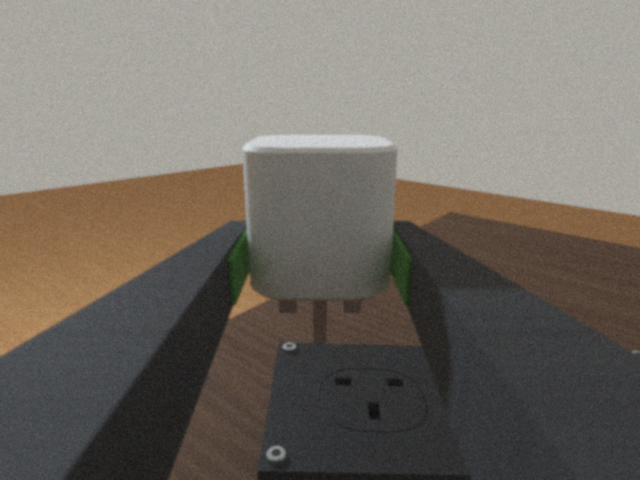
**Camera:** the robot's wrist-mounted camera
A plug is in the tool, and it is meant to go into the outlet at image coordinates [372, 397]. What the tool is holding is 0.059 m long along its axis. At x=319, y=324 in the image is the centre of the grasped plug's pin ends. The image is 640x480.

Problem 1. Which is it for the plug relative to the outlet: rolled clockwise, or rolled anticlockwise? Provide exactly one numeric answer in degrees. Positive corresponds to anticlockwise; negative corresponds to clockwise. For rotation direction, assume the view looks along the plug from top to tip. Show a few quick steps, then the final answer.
Across its tip, its midline runs from x=276, y=324 to x=363, y=324
Matched to the outlet, that would run from x=276, y=324 to x=363, y=324
So it's rolled about 0°
Final answer: 0
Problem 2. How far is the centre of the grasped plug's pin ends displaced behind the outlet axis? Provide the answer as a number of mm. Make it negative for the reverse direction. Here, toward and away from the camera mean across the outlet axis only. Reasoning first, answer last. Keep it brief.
Tip at x=319, y=324, outlet at x=372, y=397
Gap along the axis ≈ 42.8 mm
Pushed straight in, it lands at x=316, y=429
Its miss has a component of 37.2 px toward the viewer
Scale that way ≈ 1.86 px/mm
Offset = 37.2 / 1.86 = 20.0 mm
Final answer: -20.0
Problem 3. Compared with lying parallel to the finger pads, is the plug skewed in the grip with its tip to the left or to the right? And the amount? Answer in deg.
0 deg
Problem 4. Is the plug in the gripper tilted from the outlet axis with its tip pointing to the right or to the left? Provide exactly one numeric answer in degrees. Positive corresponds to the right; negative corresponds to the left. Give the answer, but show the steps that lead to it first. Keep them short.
Tip at x=319, y=324
50 mm back along its center line: x=319, y=172
If it were straight, that would be at x=324, y=172
The difference has a component of 4.9 px to the left
At about 3.45 px/mm, that's 4.9 / 3.45 = 1.4 mm
Its top leans asin(1.4 / 50) = 2° that way, so its tip points to the right
Final answer: +2
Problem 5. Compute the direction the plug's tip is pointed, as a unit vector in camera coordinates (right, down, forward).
[0.00, 0.95, 0.32]
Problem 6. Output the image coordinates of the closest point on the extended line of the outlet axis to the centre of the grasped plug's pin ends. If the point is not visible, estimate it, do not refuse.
x=380, y=301
